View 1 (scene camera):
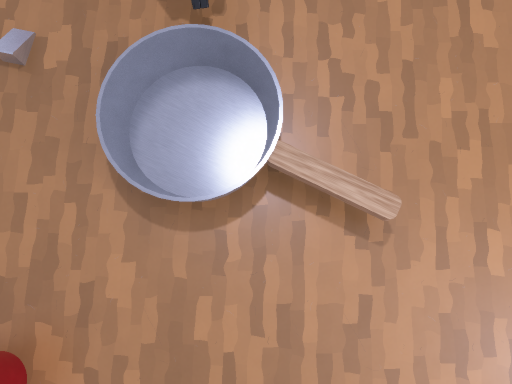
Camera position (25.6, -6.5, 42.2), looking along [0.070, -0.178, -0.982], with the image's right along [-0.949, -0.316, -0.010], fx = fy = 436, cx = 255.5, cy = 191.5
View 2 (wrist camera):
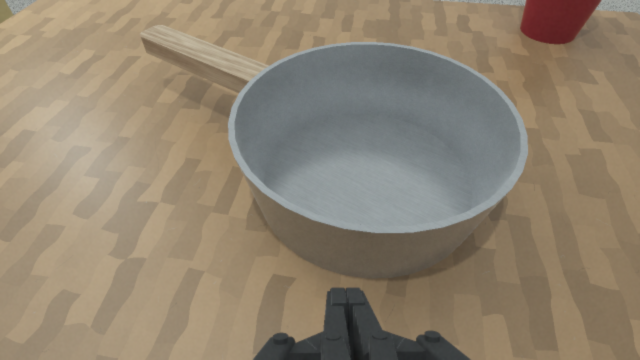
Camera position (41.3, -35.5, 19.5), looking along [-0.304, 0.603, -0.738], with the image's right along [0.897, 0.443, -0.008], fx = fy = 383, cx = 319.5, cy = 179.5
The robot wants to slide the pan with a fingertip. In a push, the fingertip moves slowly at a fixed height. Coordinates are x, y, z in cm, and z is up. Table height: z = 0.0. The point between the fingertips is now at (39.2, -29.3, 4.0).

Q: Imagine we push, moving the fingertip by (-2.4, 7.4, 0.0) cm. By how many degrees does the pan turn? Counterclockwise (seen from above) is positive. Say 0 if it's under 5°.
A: 0
